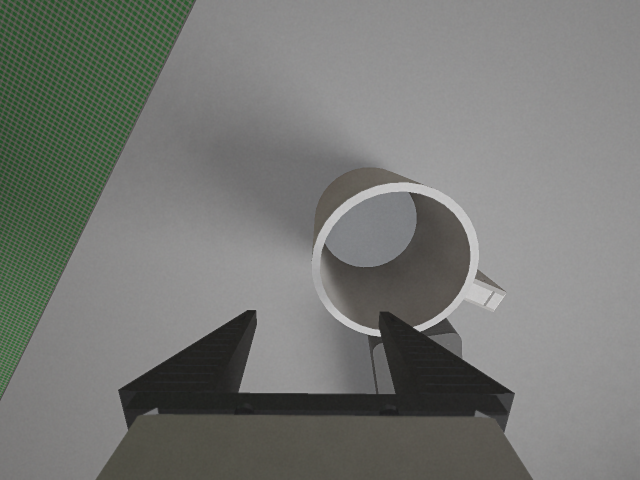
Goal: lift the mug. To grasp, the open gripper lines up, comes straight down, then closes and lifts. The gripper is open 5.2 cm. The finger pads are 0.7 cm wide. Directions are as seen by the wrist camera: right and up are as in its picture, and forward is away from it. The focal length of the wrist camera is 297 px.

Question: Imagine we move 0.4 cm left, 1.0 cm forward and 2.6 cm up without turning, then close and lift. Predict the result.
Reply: It's held firmly, and lifts cleanly.

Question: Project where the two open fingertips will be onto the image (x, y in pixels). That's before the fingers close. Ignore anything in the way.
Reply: (253, 254) and (366, 256)

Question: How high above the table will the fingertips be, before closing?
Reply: 6.6 cm
